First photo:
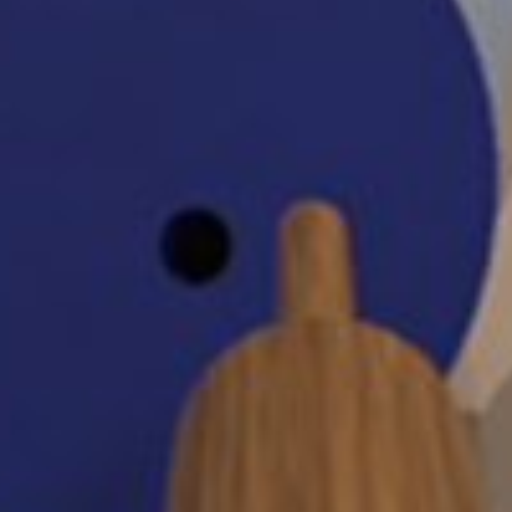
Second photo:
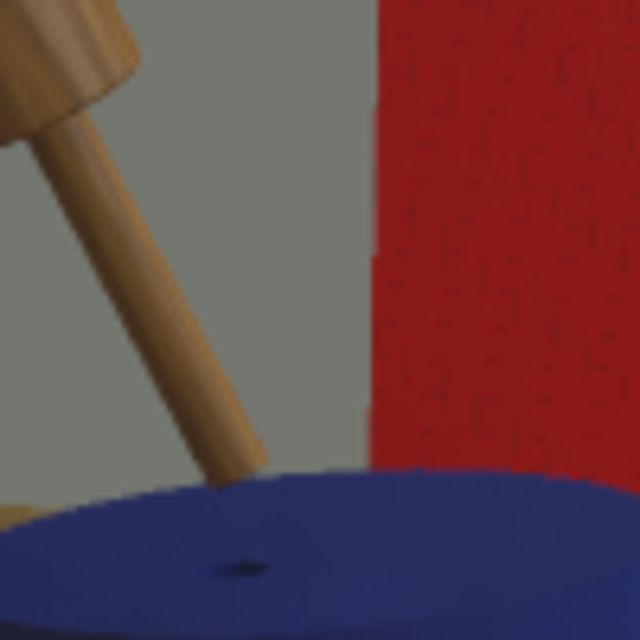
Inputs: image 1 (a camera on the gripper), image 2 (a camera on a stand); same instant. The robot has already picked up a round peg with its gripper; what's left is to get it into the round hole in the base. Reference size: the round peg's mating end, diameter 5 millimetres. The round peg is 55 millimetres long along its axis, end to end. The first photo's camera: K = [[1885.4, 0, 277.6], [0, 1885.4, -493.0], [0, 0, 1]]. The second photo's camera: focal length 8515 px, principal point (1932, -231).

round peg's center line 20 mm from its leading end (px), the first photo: (317, 363)

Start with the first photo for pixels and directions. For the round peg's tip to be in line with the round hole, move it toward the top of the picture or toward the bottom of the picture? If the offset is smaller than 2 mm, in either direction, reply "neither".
neither
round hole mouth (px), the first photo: (195, 245)
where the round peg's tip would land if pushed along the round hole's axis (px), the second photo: (247, 594)

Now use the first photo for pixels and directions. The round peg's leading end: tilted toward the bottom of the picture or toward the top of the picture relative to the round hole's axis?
up

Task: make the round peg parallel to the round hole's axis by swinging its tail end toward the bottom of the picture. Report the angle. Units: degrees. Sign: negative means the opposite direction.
-23.2
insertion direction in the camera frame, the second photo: [0.03, 0.99, 0.14]
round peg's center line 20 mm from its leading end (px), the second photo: (118, 245)
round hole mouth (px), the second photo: (234, 569)
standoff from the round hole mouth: 9.3 mm
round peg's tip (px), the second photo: (239, 474)
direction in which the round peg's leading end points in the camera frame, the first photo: [0.00, 0.00, 1.00]
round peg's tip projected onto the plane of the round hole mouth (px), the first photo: (310, 240)
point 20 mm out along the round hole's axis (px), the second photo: (218, 315)
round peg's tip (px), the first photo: (311, 235)
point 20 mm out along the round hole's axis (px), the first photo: (180, 235)

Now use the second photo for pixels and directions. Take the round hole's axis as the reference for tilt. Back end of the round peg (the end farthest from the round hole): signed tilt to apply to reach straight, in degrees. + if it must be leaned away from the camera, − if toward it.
1.8°
